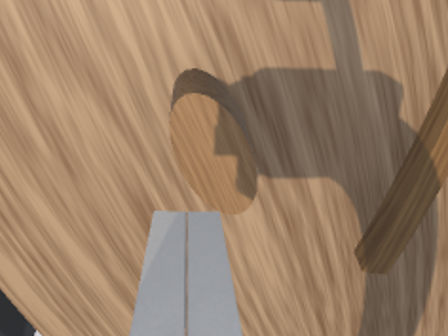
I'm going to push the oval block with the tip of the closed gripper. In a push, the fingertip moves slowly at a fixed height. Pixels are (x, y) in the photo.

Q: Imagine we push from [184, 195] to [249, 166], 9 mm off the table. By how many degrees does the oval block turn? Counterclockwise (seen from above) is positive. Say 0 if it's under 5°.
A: 37

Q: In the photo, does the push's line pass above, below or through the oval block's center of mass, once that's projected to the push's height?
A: Below it

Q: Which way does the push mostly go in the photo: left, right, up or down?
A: right
